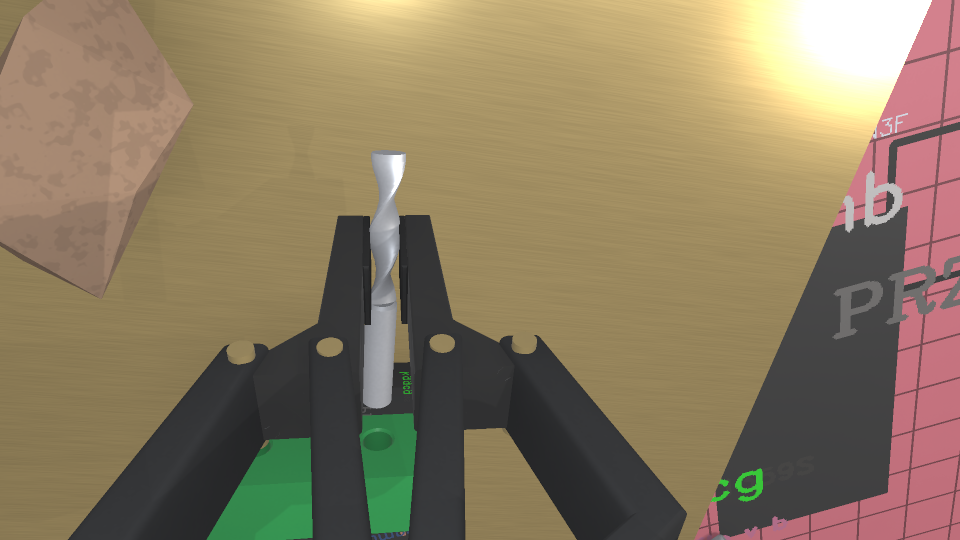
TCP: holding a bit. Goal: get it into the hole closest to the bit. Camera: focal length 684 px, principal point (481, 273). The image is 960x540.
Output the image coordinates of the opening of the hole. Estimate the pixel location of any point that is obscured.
(377, 439)

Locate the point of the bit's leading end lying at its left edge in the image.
(364, 401)

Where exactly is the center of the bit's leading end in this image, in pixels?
(376, 401)

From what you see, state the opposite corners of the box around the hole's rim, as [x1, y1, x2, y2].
[363, 429, 392, 449]

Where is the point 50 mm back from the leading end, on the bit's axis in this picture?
(385, 230)

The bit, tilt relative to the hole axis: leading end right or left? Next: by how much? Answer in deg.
Left, 3°

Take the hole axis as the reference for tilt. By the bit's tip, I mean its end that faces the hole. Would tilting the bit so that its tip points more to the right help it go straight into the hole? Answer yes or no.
yes

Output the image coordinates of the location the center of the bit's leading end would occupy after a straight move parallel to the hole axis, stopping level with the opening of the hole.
(377, 440)

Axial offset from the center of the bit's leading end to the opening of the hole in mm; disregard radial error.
13.6 mm

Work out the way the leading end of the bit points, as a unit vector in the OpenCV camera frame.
[-0.11, 0.89, 0.45]
